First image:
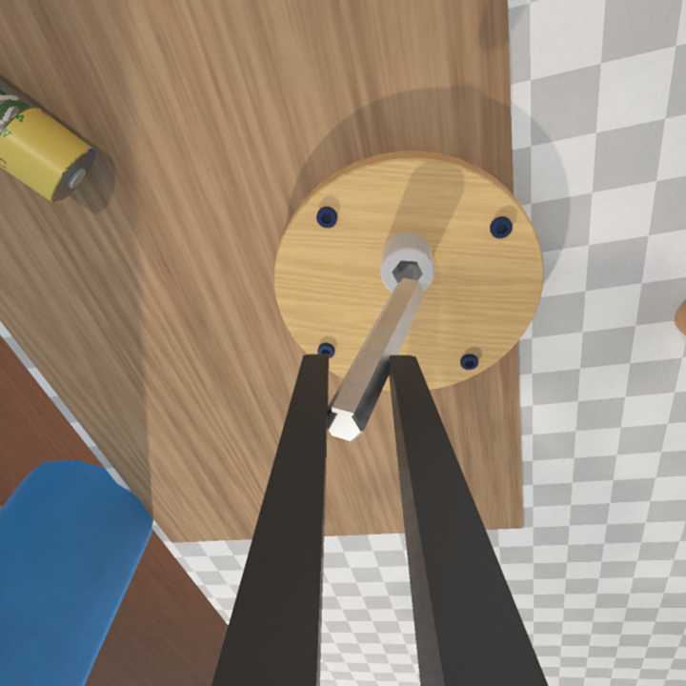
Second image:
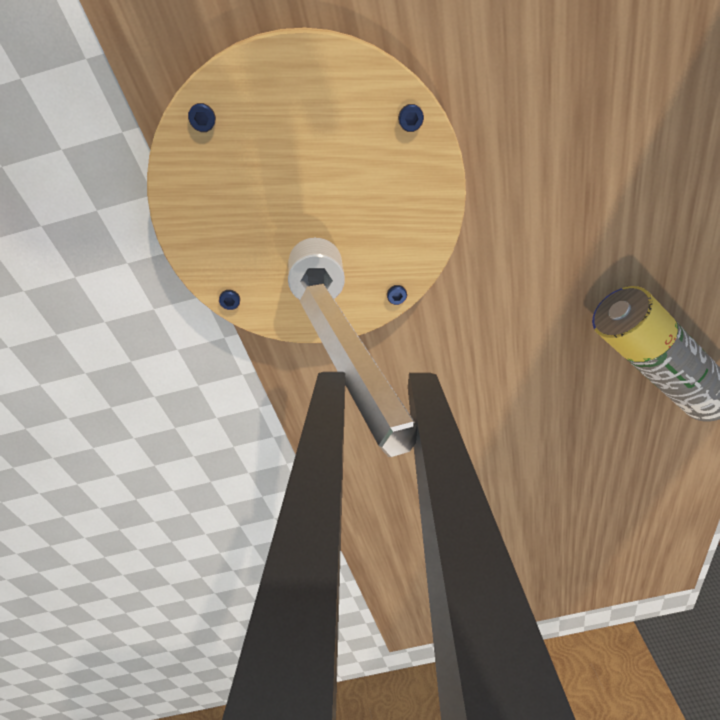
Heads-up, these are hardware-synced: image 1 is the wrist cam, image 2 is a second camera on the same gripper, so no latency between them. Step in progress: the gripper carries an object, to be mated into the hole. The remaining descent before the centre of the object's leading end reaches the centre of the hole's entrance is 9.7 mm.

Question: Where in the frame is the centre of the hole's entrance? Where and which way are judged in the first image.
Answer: [407, 273]

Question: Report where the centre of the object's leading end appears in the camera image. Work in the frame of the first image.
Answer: [410, 290]

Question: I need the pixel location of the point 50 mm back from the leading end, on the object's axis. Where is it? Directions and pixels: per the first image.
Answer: [352, 404]

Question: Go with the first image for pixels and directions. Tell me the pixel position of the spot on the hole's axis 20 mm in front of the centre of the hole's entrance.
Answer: [408, 308]

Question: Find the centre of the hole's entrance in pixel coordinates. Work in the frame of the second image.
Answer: [316, 281]

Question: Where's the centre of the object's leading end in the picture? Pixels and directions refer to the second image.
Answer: [315, 297]

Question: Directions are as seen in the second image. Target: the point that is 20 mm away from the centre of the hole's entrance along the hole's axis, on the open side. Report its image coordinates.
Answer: [318, 318]

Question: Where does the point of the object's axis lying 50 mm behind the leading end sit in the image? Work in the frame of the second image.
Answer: [387, 418]

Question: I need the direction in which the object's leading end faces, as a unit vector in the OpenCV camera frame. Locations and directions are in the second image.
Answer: [-0.35, -0.56, 0.75]

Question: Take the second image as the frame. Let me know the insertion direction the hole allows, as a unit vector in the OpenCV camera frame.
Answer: [-0.09, -0.59, 0.80]

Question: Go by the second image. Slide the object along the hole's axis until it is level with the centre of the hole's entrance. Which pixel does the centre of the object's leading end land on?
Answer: [314, 280]

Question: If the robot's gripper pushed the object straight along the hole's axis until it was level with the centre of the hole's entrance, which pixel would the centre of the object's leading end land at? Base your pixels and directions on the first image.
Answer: [409, 274]

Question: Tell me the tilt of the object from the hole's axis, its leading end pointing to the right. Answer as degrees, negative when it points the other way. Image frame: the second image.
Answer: -15

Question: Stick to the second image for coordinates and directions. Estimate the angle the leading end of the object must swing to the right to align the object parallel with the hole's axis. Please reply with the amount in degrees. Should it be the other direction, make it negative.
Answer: 15

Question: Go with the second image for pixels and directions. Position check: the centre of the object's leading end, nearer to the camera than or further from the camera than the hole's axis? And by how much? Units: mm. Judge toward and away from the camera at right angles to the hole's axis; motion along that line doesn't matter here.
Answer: nearer, 0.3 mm

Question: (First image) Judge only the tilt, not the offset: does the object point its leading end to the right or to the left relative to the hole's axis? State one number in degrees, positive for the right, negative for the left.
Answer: 15
